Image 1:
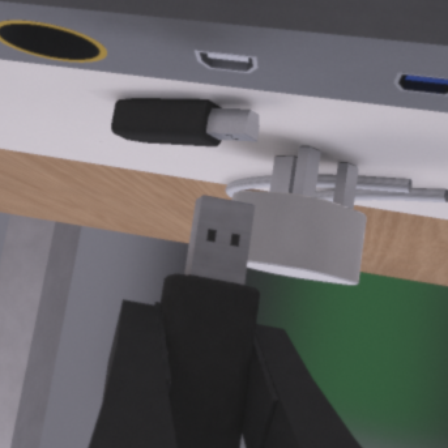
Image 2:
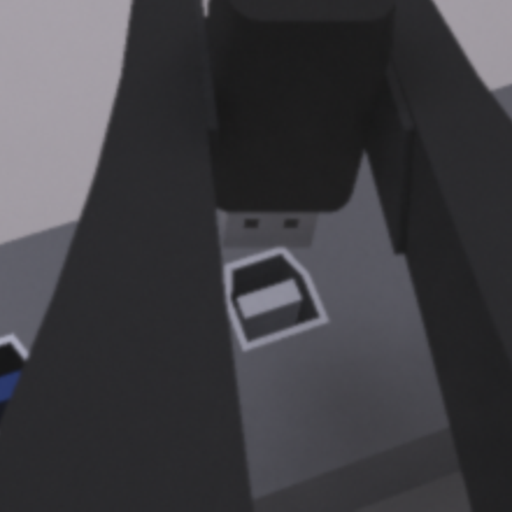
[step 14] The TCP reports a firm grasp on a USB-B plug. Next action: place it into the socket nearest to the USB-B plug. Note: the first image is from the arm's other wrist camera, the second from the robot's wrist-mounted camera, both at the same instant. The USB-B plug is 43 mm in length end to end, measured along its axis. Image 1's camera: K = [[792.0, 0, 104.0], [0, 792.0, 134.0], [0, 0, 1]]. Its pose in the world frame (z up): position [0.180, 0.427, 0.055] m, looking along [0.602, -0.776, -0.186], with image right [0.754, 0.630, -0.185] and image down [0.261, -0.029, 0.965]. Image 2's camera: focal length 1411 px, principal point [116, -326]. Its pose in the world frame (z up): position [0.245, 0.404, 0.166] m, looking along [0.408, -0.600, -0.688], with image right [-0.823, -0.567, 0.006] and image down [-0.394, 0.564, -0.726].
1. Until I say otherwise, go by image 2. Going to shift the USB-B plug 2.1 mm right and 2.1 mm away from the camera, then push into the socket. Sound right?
No. Swing the USB-B plug's tail end 2.1° away from the camera, pivoting on its leading end. Turn it 18.2° counterclockwise, as seen from its tail end. Then make that move, and push it straight in.
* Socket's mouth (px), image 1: [227, 62]
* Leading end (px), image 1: [222, 202]
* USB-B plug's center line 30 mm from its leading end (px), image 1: [193, 408]
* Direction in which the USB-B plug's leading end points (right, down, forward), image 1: [0.17, -0.96, 0.22]
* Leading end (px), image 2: [263, 210]
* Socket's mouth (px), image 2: [269, 295]
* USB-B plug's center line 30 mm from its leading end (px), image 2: [292, 45]
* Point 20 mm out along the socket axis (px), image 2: [287, 206]
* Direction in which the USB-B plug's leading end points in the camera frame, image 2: [0.00, 0.70, 0.71]
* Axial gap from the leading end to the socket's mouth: 22.2 mm
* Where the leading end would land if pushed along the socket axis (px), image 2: [246, 309]
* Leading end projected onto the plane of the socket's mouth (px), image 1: [245, 63]
